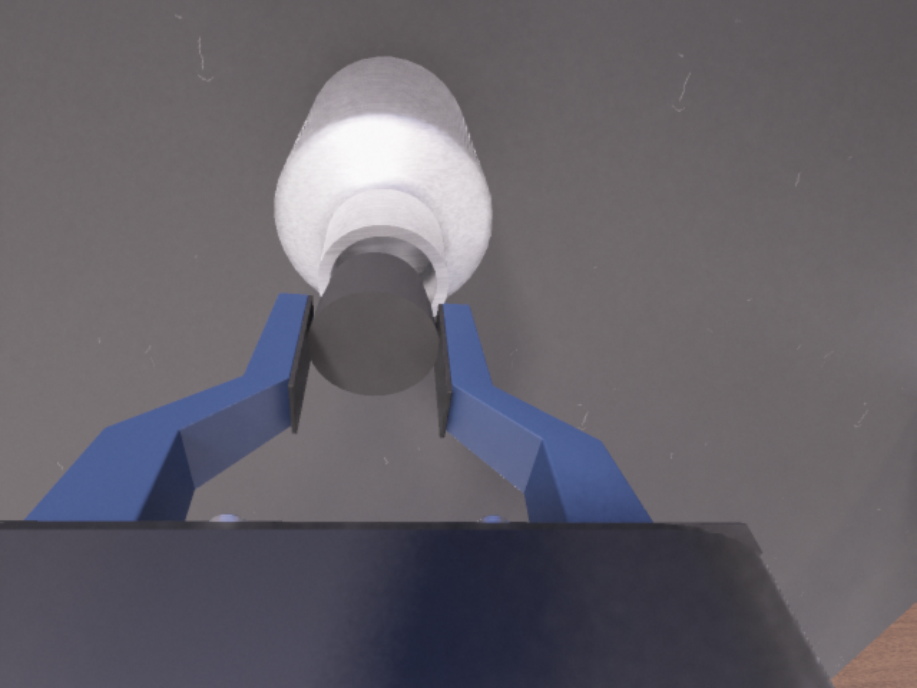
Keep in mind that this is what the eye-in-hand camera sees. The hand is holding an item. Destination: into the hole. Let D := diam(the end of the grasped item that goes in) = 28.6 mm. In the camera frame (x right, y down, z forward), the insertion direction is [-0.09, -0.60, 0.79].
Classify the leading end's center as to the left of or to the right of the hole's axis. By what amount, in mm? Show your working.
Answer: Leading end at (376, 294), hole at (384, 284)
Gap along the axis ≈ 4.6 mm
Pushed straight in, it lands at (377, 285)
Its miss has a component of 6.5 px to the left
Scale that way ≈ 3.72 px/mm
Offset = 6.5 / 3.72 = 1.7 mm
So: 1.7 mm left
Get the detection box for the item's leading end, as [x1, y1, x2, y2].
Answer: [328, 252, 424, 332]
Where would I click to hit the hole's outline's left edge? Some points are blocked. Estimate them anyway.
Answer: (329, 281)
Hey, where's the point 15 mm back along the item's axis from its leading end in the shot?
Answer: (375, 327)
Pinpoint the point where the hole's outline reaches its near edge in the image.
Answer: (386, 236)
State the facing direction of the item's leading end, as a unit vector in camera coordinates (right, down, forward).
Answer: [-0.09, -0.60, 0.79]
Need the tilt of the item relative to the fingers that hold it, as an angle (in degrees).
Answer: 2
